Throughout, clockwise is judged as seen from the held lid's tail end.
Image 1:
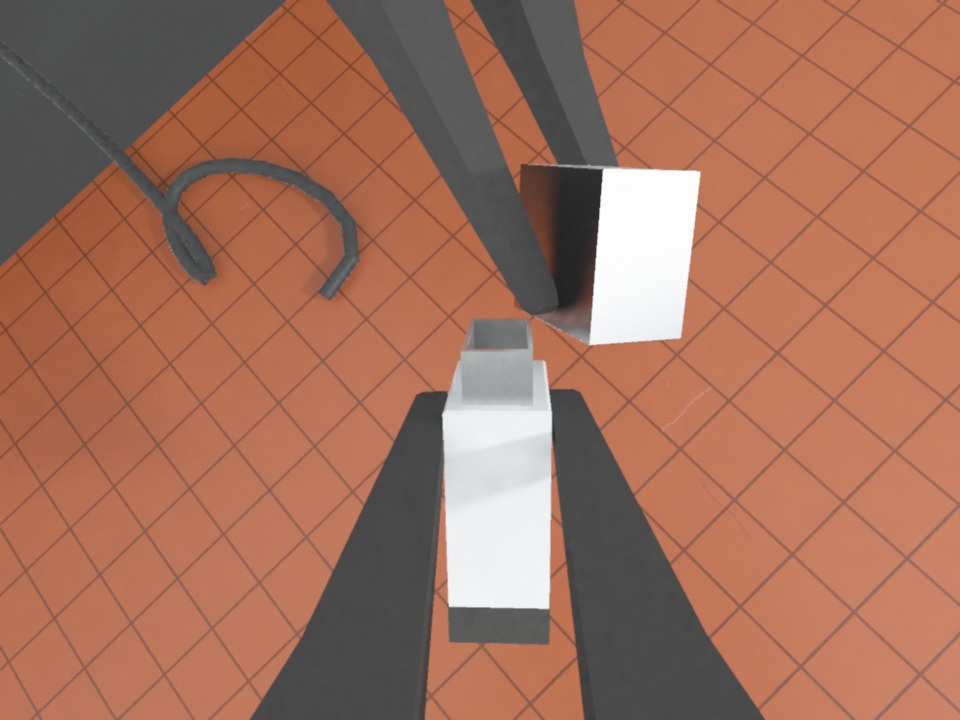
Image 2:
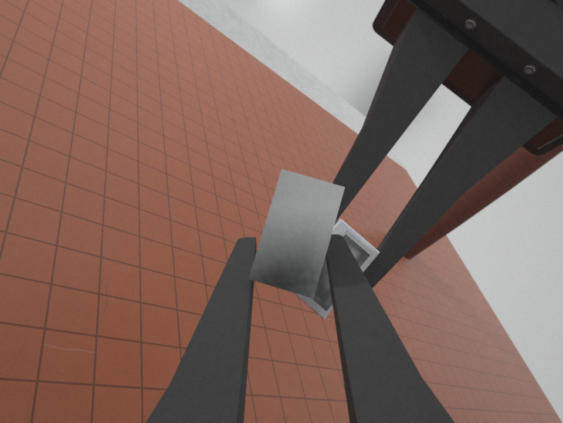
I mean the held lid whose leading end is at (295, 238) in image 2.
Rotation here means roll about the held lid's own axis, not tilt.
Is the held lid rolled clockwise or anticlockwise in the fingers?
Clockwise
